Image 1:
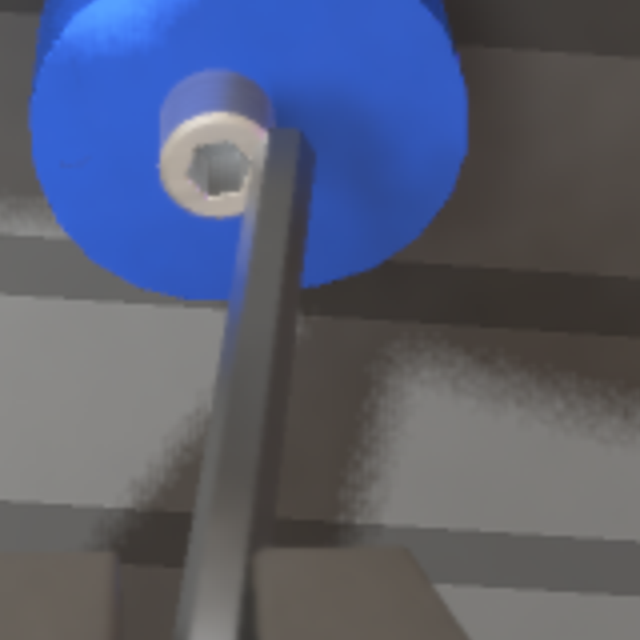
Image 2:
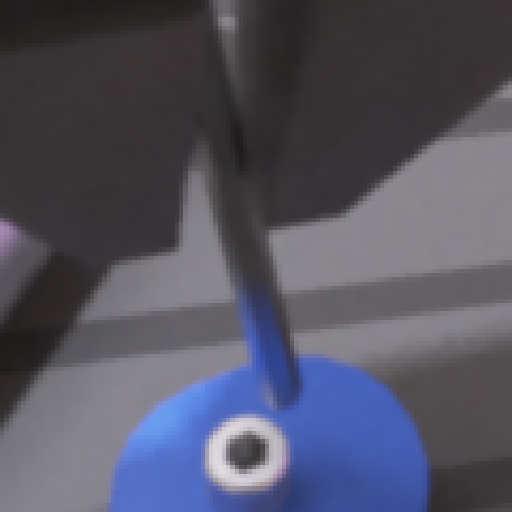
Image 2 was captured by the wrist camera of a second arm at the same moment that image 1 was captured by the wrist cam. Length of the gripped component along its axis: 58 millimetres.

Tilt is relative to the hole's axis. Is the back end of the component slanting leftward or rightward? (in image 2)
It slants leftward.
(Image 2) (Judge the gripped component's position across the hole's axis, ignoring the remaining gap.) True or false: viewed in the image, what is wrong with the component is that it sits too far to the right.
True
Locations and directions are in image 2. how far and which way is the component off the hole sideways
3.1 mm right
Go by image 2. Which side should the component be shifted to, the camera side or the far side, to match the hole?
The camera side, 3.5 mm.
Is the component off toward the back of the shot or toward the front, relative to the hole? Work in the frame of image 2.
Toward the back
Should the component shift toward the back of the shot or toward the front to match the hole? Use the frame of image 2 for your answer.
Toward the front
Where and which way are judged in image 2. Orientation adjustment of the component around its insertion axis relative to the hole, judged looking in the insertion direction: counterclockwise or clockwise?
counterclockwise
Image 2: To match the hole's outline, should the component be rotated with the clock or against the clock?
against
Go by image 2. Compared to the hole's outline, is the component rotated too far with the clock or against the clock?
with
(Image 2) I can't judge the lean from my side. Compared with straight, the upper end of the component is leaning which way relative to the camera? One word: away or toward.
toward
